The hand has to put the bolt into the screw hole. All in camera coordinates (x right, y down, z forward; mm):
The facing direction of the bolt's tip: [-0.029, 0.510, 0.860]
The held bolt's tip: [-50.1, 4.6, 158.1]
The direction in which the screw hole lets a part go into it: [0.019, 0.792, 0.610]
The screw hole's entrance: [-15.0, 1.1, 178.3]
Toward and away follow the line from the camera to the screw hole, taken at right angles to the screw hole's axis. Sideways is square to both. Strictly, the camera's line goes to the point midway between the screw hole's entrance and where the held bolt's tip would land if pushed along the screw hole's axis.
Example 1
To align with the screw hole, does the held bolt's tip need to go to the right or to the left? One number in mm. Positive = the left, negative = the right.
-38.3

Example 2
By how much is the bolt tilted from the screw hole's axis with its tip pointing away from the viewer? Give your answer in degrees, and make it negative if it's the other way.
22

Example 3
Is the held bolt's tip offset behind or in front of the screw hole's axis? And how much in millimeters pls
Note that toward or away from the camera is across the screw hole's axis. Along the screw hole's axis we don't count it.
In front, 8.7 mm
